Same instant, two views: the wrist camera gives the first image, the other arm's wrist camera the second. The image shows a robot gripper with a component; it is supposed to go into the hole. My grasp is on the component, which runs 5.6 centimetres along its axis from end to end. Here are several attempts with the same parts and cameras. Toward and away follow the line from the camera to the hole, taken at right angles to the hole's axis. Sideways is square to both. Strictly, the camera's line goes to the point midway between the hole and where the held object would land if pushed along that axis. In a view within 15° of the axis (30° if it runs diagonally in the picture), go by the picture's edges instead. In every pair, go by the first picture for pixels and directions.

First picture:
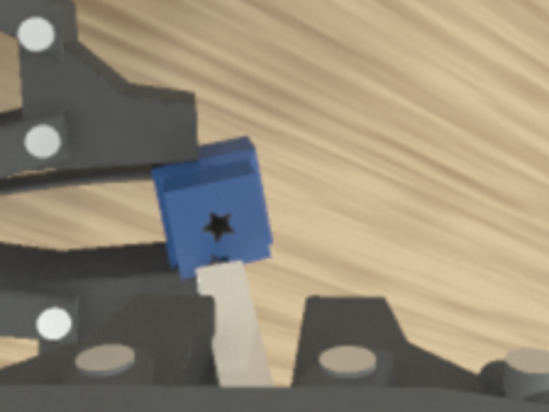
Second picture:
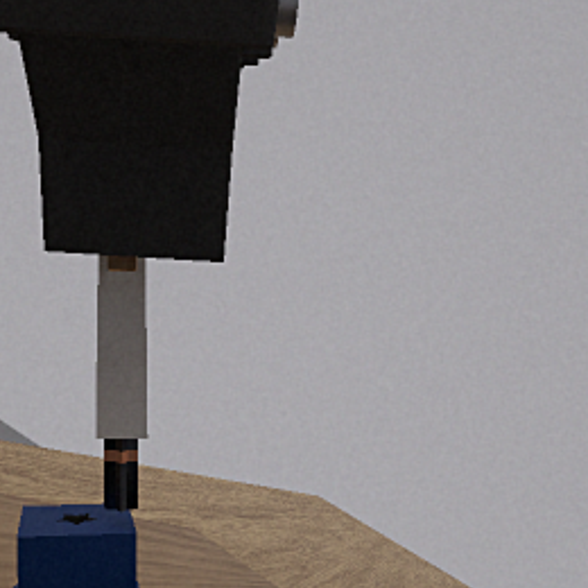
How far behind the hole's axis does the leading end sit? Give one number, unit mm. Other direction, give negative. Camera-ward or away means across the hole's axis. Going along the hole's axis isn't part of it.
5.0
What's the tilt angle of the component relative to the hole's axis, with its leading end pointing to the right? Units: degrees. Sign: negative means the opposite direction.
0
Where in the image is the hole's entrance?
[218, 226]

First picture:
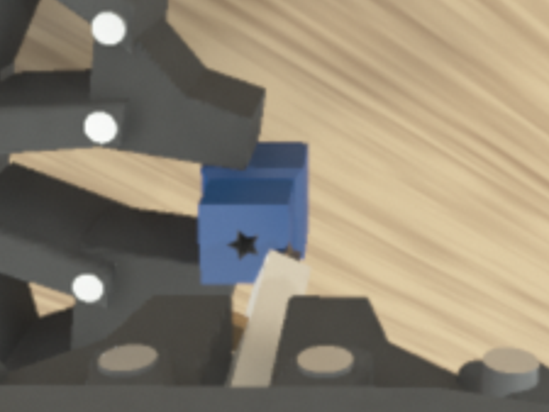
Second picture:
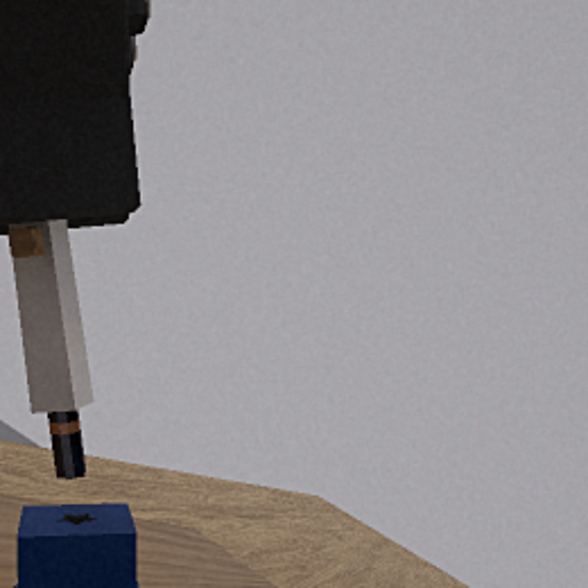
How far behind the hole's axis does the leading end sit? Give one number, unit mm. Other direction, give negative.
-1.8
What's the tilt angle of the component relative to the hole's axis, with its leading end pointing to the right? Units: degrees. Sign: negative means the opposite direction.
2
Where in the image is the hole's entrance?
[244, 245]

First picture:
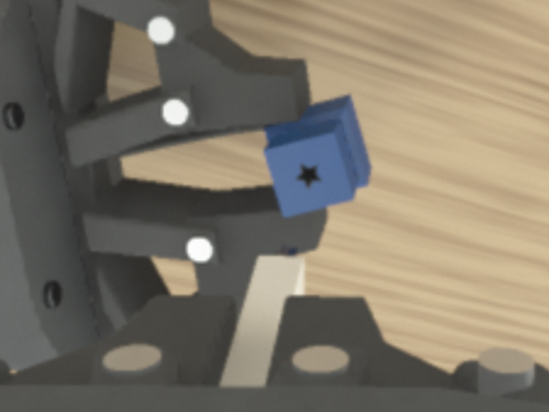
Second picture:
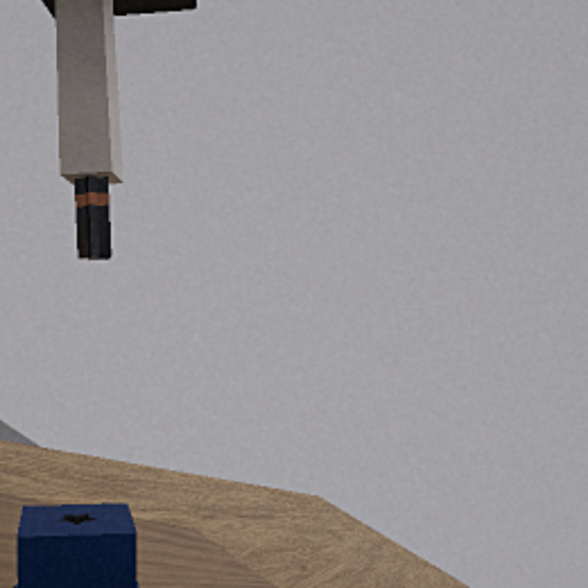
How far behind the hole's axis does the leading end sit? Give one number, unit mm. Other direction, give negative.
1.8
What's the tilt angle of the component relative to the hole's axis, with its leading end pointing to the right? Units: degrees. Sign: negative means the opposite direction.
-2
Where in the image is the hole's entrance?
[308, 175]

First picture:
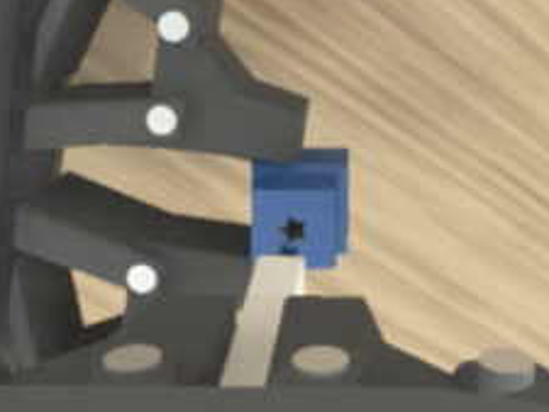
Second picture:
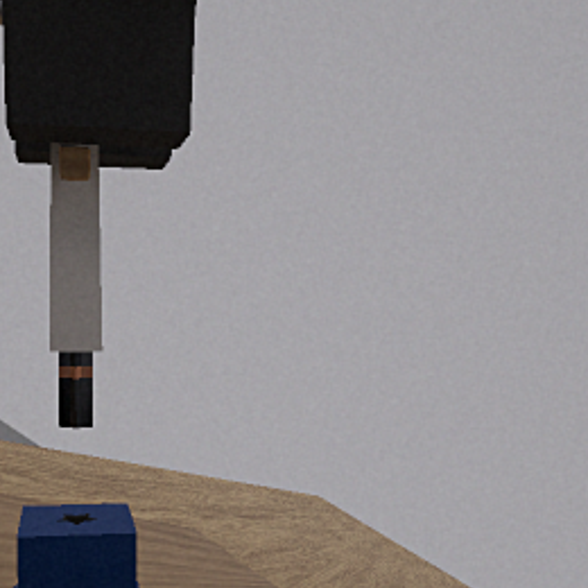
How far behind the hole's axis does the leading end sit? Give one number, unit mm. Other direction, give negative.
0.0
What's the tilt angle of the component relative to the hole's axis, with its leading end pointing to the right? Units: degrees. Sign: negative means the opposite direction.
0
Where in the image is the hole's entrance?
[293, 230]

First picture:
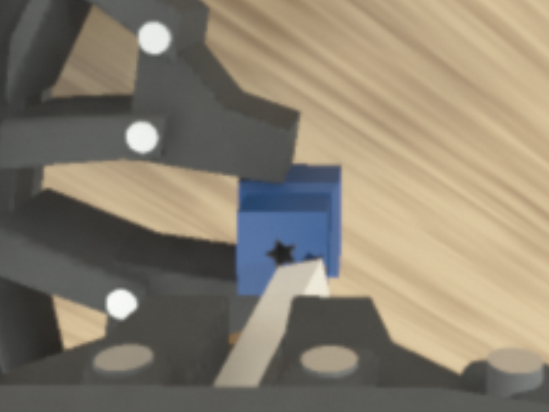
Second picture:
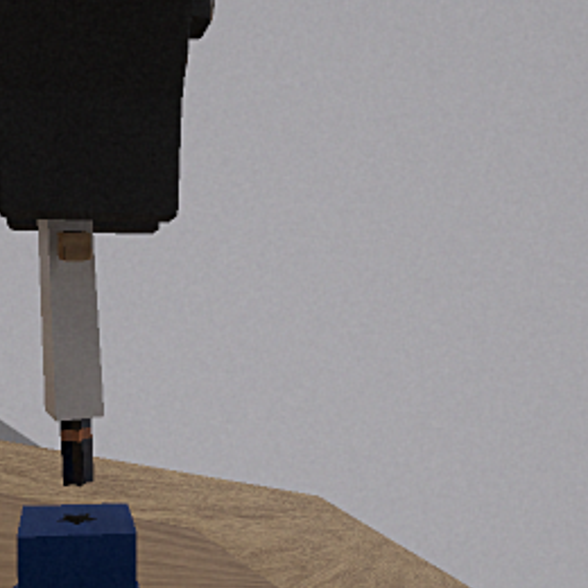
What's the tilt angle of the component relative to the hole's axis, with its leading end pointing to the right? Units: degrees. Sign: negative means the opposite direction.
6
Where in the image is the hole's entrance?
[281, 254]
